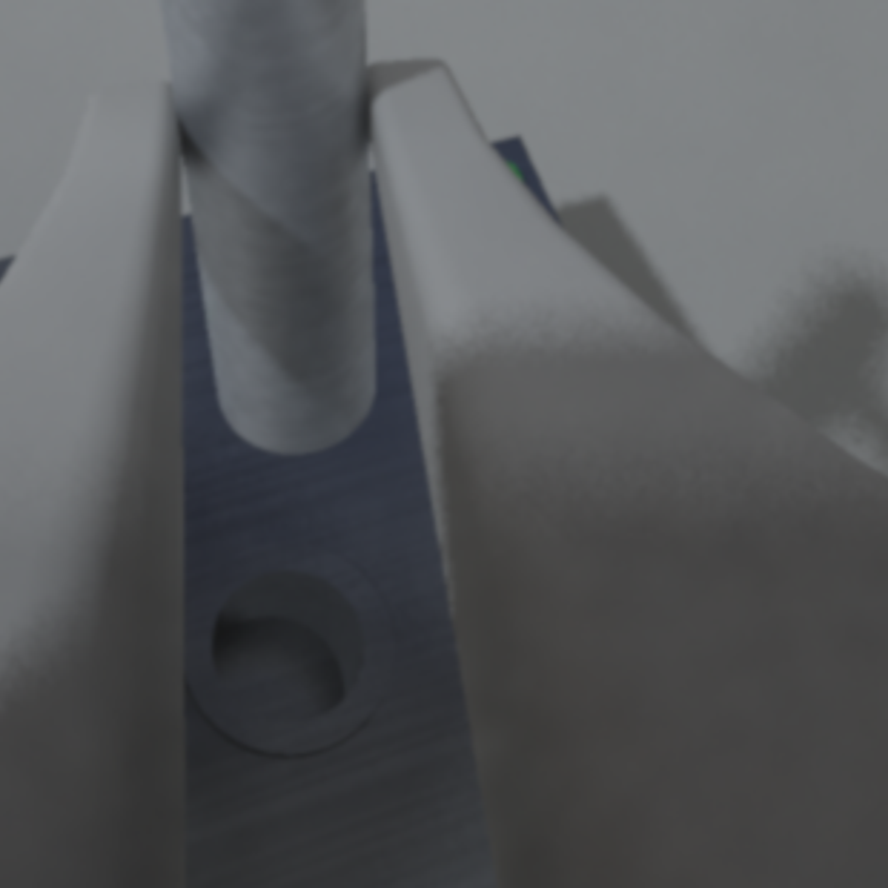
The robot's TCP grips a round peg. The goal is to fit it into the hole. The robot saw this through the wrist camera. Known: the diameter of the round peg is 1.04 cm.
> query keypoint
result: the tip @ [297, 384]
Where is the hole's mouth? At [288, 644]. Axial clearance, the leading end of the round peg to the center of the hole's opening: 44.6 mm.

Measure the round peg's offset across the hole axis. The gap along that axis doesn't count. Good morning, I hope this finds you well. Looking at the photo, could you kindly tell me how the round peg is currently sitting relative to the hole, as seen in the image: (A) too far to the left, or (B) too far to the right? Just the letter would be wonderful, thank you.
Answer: A
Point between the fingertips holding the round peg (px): [272, 103]
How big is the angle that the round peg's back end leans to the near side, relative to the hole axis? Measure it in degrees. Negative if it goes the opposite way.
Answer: -2
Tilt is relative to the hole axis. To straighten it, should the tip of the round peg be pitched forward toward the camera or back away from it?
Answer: The tip should be pitched back away from the camera.
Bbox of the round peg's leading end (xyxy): [218, 318, 375, 454]
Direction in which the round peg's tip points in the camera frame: [-0.02, 0.65, 0.76]
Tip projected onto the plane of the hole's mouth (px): [229, 610]
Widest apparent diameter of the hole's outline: 154 px
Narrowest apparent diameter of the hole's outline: 151 px
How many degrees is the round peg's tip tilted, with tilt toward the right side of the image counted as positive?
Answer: 11°
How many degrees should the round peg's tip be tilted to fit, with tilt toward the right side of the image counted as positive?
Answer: -11°
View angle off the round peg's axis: 31 degrees
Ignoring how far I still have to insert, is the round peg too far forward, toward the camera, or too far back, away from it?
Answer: It's too far back.
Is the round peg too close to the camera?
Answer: No.
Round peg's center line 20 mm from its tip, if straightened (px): [341, 234]
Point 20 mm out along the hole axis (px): [321, 560]
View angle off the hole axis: 19 degrees
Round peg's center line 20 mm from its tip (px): [281, 204]
